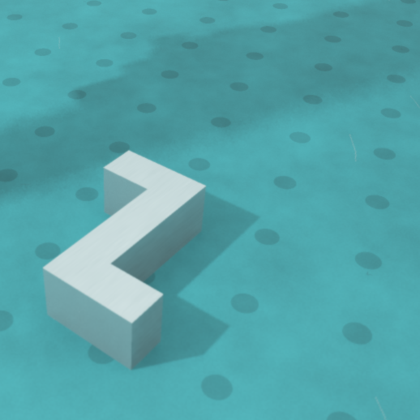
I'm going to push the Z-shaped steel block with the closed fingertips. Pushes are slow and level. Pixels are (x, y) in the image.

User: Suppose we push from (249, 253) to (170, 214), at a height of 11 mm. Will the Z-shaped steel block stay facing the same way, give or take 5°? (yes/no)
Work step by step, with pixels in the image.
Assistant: In the image, it goes mostly left.
The center of mass is at (129, 247). Projected to the push's height, it's at (129, 253).
The push's line passes above the center of mass.
Pushing left, above the center of mass, turns it counterclockwise.
Answer: no
